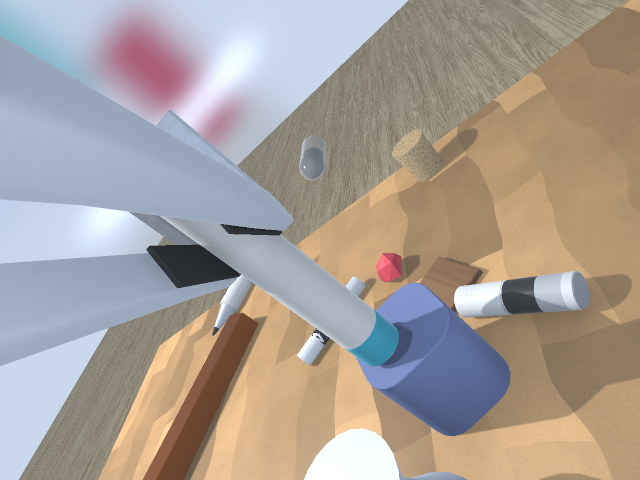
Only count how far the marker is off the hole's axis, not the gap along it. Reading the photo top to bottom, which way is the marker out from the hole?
Toward the bottom
